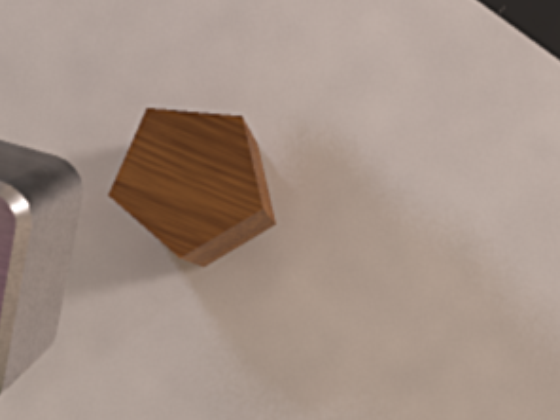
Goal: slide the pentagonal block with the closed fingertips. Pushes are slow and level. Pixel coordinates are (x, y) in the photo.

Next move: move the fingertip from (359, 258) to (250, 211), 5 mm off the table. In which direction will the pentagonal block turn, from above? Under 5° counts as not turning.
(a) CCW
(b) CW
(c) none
c
